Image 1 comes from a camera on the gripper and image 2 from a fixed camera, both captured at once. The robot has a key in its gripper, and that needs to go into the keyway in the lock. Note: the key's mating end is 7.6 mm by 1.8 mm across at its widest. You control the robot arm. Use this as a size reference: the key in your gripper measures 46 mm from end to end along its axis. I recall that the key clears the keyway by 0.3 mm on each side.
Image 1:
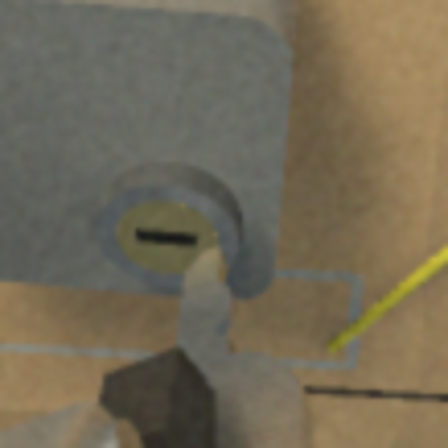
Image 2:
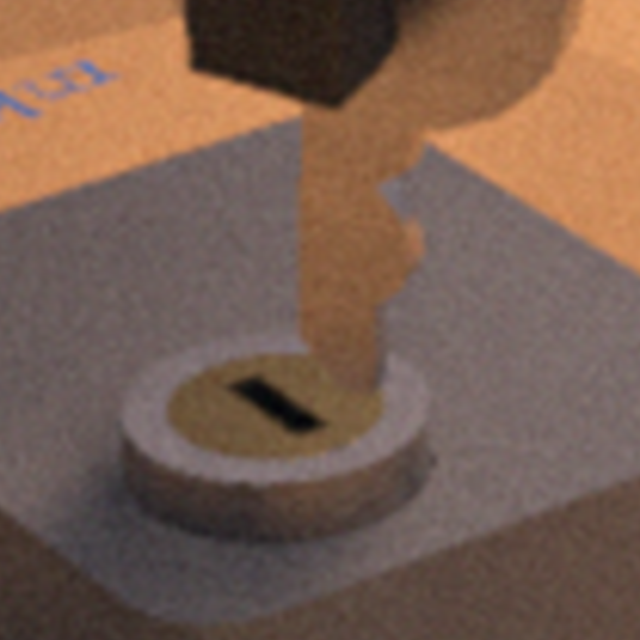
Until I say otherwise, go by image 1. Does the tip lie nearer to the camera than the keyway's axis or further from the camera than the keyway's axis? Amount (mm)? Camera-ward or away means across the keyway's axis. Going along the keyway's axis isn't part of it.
2.6 mm nearer

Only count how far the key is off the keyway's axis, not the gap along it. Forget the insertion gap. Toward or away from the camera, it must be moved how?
Away from the camera

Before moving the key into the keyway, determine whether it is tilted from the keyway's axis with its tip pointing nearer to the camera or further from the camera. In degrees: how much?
1° further

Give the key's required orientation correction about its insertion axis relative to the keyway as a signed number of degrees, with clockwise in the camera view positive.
31°

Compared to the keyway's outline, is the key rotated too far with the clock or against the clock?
against

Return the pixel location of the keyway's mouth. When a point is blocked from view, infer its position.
(167, 238)

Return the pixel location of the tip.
(215, 252)

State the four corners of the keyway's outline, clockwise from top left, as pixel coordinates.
(136, 228), (198, 234), (198, 247), (136, 241)

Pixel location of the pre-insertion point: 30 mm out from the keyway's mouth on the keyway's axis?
(133, 425)

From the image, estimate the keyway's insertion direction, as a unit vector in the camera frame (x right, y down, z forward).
[0.09, -0.66, 0.74]

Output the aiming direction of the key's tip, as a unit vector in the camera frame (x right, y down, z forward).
[0.06, -0.65, 0.76]

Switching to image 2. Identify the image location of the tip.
(361, 385)

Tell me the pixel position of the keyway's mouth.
(276, 406)

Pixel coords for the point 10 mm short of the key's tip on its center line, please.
(363, 242)

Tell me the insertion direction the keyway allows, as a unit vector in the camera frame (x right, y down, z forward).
[-0.02, 0.92, 0.39]

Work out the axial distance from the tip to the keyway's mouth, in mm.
3.8

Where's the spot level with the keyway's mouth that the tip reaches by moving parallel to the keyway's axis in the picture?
(363, 439)

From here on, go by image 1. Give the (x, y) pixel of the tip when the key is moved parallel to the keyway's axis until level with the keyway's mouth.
(218, 232)

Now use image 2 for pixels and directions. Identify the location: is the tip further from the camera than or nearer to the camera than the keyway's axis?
Nearer

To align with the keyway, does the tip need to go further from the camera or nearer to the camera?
Further
